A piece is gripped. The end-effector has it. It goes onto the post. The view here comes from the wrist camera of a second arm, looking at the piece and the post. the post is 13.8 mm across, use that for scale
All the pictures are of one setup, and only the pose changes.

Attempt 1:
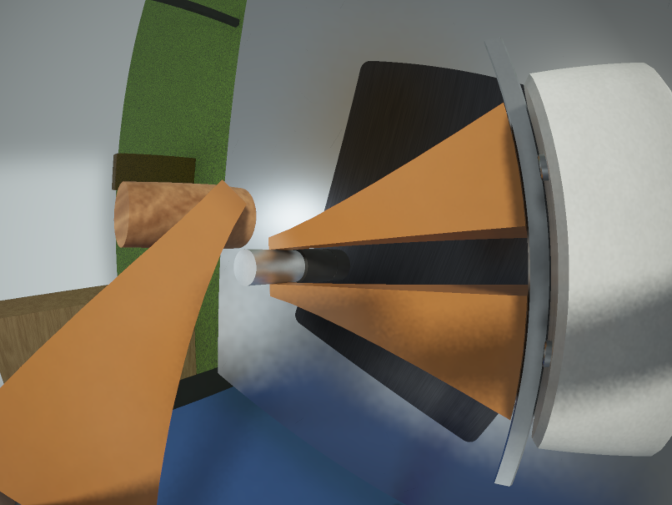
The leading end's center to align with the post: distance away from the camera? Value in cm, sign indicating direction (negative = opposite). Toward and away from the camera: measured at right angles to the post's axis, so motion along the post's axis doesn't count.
-0.49

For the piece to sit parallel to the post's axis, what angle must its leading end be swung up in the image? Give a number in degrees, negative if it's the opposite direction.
-2.2
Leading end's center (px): [237, 218]

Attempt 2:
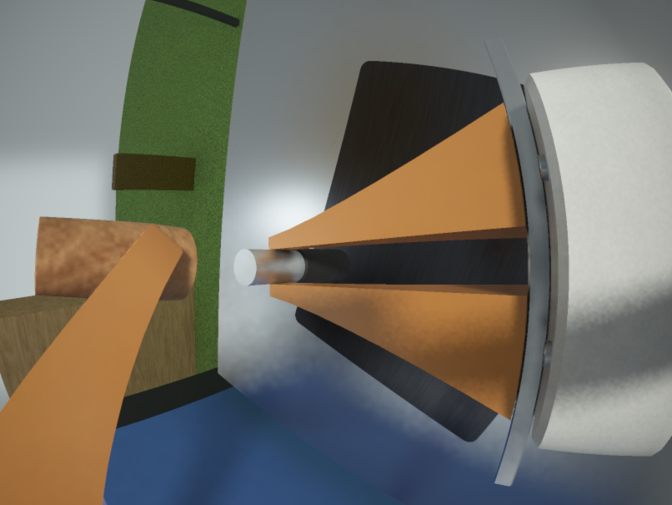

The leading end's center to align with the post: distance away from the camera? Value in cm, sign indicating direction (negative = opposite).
0.03

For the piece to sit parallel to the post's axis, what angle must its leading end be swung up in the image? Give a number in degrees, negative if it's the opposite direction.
3.8
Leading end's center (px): [179, 264]

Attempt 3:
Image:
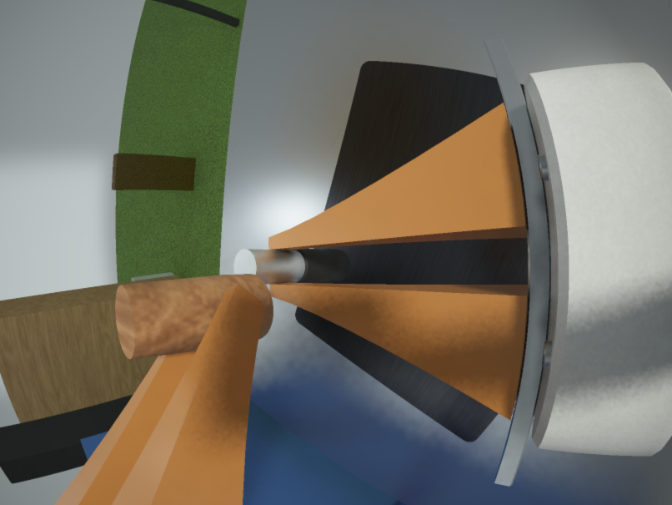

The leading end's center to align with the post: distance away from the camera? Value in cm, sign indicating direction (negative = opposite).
0.63

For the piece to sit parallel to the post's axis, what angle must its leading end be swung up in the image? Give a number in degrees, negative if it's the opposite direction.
0.0
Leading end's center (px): [251, 306]

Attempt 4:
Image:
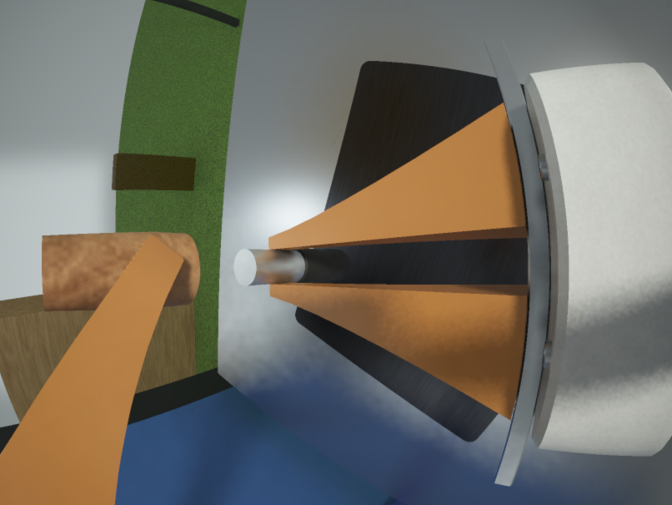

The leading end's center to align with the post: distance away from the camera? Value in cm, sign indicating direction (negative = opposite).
0.00

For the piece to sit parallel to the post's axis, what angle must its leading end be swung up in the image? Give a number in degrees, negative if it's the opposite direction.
0.0
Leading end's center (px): [183, 269]

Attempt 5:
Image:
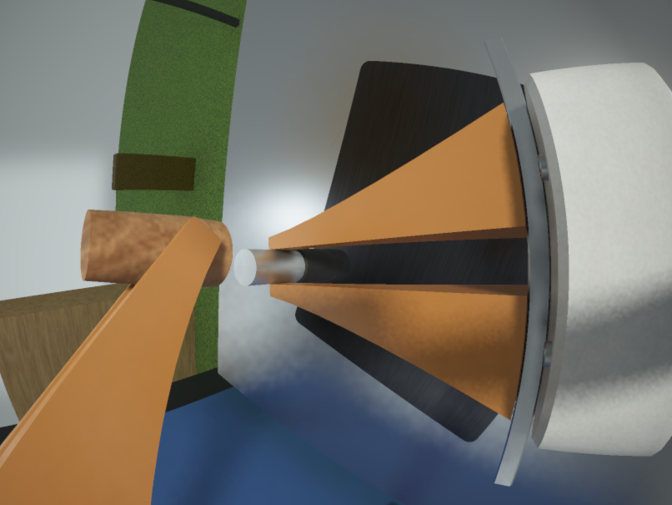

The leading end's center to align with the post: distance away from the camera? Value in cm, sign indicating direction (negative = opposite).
-0.15

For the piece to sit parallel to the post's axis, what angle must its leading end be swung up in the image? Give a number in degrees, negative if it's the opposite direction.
3.3
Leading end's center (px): [214, 253]

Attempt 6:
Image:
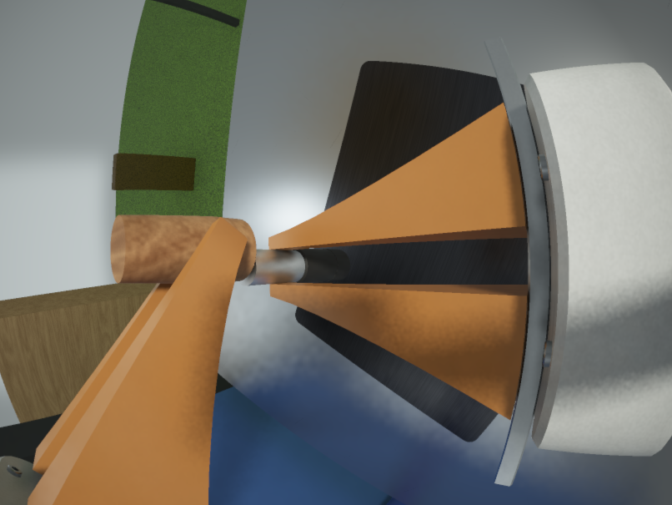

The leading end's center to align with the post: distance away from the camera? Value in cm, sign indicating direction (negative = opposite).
-0.19

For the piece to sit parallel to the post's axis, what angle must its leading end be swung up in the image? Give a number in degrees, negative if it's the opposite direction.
0.0
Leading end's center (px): [237, 250]

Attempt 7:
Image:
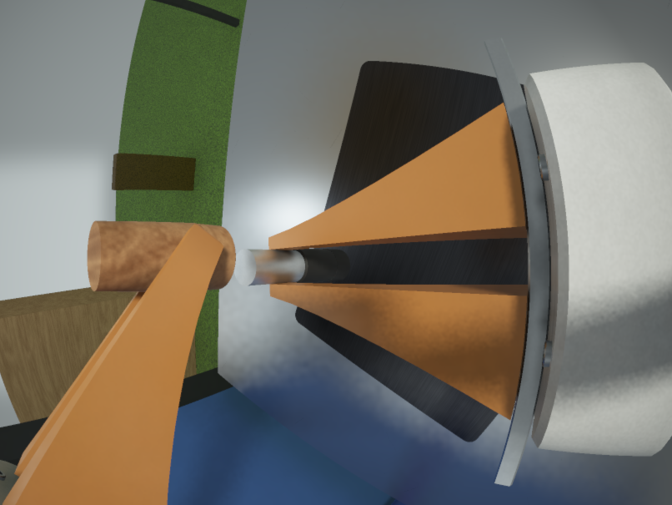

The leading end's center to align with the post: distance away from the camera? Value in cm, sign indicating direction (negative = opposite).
-0.43

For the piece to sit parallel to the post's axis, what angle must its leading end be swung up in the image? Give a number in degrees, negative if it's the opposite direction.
0.9
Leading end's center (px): [216, 257]

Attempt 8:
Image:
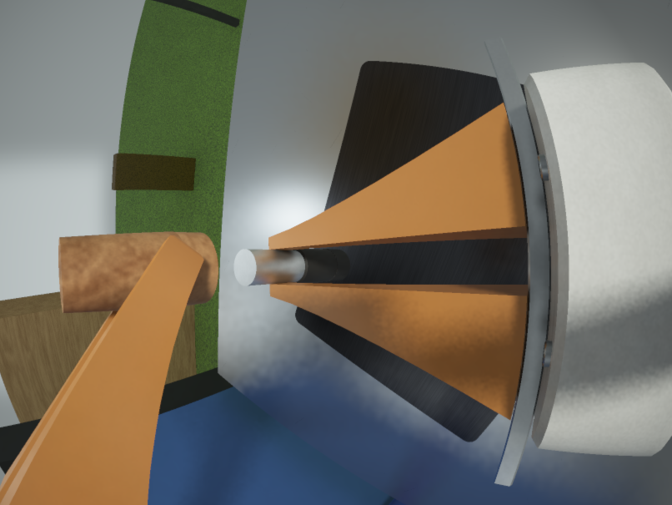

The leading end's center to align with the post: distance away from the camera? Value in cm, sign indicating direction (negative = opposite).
0.20

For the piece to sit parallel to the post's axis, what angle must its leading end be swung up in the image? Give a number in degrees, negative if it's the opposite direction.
-1.1
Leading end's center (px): [200, 268]
